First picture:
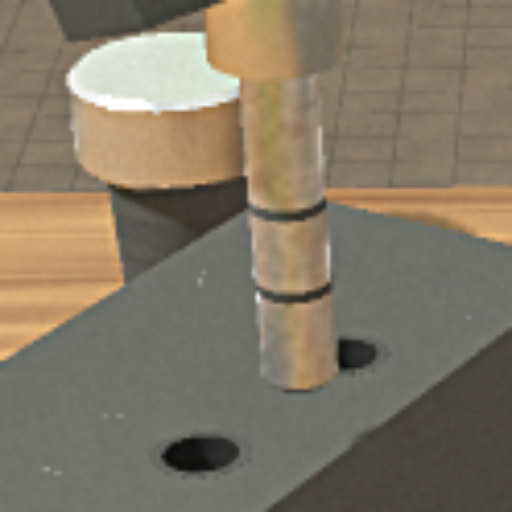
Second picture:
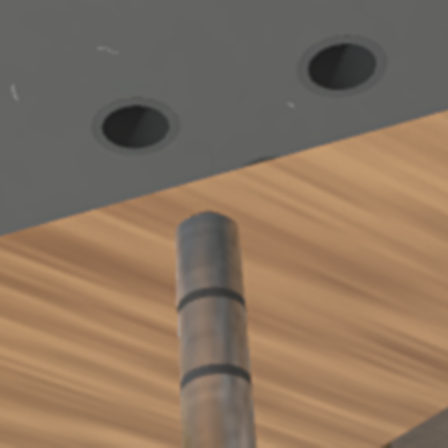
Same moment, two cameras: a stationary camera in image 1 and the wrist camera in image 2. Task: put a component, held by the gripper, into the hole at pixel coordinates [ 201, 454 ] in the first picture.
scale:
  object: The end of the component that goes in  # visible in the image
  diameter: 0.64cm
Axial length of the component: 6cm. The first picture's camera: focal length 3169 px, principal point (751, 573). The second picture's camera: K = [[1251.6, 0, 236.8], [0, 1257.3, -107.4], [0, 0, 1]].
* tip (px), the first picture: (301, 381)
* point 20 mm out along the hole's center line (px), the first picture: (181, 246)
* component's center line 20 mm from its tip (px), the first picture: (285, 167)
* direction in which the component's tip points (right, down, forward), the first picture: [-0.01, 0.86, 0.52]
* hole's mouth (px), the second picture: (135, 127)
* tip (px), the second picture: (206, 224)
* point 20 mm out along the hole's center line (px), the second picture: (137, 307)
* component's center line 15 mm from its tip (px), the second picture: (215, 366)
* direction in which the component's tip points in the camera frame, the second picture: [-0.07, -0.64, 0.76]
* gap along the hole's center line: 7.4 mm
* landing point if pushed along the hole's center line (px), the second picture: (203, 164)
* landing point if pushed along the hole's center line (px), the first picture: (307, 456)

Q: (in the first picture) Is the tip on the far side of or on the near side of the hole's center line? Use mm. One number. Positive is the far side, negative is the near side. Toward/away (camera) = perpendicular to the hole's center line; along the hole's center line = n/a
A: -1.9

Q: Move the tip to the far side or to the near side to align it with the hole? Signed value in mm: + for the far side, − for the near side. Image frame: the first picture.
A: 1.9

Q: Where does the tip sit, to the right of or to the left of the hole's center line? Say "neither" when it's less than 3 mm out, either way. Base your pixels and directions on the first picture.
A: right

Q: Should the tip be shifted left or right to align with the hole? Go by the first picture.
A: left
